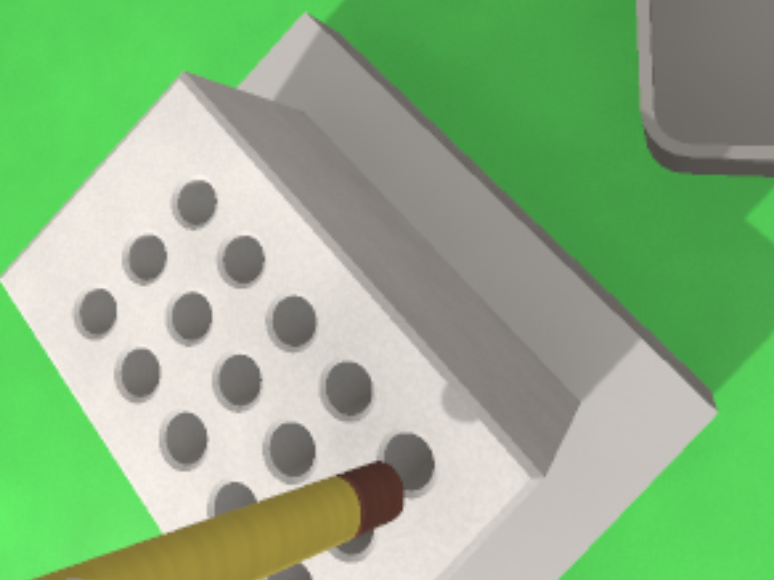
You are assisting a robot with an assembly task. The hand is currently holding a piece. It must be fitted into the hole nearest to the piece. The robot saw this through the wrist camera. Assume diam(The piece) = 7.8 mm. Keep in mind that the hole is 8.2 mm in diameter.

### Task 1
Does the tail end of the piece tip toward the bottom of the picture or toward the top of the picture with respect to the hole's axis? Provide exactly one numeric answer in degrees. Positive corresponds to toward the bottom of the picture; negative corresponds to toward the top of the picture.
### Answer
0

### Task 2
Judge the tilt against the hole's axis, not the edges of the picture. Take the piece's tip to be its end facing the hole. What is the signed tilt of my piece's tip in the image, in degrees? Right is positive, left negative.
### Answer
18°

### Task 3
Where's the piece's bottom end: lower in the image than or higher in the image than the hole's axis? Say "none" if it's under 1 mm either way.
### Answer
Lower

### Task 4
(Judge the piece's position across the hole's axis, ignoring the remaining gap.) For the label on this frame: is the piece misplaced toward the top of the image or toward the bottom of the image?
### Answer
Bottom
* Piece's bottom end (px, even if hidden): (386, 489)
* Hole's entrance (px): (407, 462)
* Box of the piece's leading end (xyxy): [369, 467, 402, 512]
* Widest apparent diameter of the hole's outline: 60 px
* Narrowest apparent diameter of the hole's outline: 49 px
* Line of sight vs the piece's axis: 37°
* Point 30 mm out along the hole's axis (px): (344, 519)
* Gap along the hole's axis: 11 mm
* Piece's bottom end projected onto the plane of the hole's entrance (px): (405, 471)
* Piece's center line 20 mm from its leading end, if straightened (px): (340, 532)
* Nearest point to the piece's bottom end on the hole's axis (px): (388, 480)
